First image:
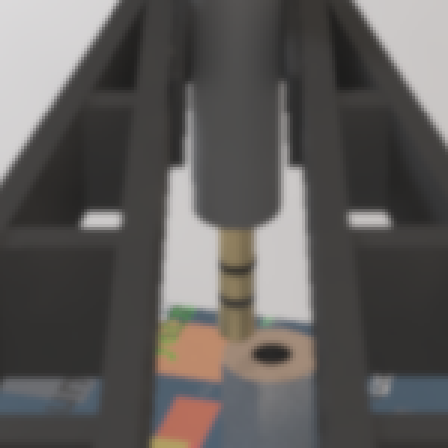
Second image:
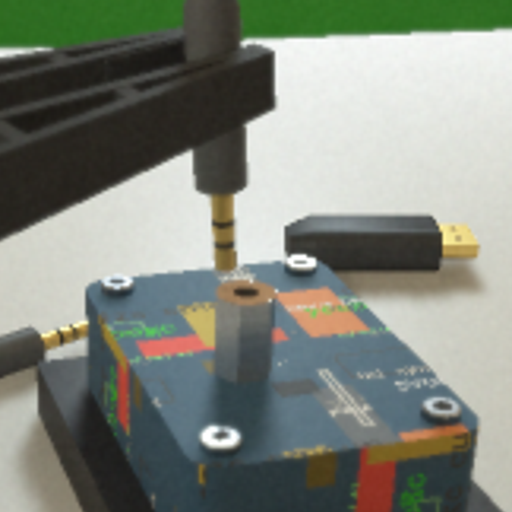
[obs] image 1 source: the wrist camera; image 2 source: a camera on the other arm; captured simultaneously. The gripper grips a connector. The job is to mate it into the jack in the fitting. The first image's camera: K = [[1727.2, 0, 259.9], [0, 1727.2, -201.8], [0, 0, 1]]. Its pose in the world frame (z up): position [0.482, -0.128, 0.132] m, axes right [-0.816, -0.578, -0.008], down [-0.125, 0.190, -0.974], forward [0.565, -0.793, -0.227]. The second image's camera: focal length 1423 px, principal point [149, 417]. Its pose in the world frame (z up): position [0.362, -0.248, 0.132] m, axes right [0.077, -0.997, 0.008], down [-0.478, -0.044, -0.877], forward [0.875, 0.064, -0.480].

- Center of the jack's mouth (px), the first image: [271, 354]
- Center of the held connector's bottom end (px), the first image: [236, 335]
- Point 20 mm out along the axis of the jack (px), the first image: [270, 159]
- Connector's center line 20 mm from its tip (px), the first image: [236, 147]
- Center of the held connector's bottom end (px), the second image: [225, 268]
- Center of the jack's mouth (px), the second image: [246, 292]
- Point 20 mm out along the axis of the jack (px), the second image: [251, 168]
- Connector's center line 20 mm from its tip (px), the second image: [219, 147]
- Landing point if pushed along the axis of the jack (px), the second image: [225, 287]
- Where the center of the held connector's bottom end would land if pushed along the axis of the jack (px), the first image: [237, 365]
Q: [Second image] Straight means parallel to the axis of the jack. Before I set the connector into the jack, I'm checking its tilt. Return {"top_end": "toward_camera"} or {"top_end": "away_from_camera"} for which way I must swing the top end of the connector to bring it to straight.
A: {"top_end": "away_from_camera"}
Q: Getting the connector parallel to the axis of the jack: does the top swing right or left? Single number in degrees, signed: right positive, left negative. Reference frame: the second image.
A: 5
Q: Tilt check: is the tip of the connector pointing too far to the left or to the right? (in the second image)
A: right
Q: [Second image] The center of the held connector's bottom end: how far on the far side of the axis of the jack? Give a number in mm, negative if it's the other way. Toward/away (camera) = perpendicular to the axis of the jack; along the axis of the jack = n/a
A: 1.6
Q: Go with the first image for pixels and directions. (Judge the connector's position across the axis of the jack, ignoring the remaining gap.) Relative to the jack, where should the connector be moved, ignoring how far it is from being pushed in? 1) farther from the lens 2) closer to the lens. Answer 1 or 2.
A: 1
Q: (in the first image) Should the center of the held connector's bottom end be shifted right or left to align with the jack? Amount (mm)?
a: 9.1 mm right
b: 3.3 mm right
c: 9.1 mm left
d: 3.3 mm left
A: b
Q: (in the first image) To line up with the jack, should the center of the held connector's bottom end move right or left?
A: Right
